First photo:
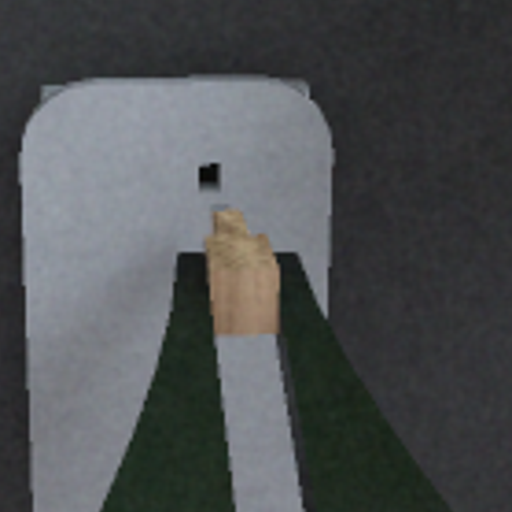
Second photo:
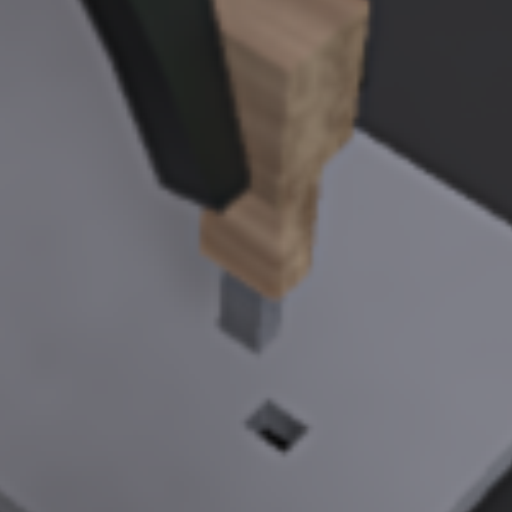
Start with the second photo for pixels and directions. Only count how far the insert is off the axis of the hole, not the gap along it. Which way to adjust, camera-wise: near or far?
Near.
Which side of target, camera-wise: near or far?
Far.
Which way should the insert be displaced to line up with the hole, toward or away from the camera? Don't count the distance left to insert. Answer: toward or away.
toward
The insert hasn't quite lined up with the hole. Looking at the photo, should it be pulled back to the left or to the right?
It should be pulled back to the right.
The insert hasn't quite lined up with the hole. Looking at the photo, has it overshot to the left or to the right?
It has overshot to the left.
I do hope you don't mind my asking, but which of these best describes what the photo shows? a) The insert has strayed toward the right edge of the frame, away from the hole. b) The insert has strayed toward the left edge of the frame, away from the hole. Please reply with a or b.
b
